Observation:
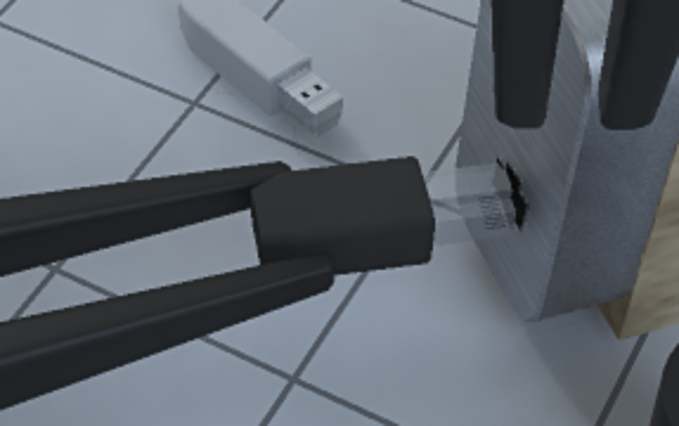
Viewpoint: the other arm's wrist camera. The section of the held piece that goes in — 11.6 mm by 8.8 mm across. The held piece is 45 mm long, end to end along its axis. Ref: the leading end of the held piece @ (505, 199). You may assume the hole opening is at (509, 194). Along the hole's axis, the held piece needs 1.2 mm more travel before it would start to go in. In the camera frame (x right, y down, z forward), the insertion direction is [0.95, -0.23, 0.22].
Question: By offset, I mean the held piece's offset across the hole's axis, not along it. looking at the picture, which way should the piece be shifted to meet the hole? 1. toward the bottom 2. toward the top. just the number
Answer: 2
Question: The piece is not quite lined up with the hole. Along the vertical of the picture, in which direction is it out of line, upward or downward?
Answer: Downward
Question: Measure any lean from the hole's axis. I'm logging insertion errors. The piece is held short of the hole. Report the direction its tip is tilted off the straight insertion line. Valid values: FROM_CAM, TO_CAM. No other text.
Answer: TO_CAM
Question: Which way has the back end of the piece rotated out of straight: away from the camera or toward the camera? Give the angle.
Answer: Away from the camera, 7.1°
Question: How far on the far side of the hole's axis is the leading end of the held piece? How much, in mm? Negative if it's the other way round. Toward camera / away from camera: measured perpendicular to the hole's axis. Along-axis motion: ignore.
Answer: -0.8
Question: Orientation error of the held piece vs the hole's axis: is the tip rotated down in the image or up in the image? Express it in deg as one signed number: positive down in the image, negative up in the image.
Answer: 7.0
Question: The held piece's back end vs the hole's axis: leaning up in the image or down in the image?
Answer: up
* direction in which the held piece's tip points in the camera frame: [0.99, -0.12, 0.10]
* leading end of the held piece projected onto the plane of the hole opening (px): (511, 197)
